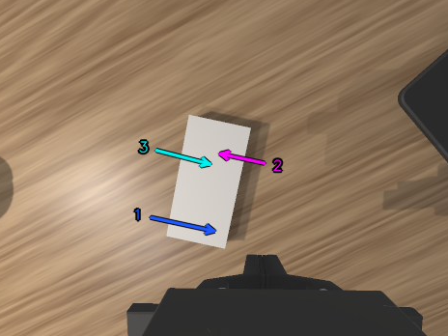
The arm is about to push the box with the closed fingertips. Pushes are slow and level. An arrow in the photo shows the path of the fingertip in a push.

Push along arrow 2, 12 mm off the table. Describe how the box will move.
It slides, and turns counterclockwise by about 25° (seen from above).
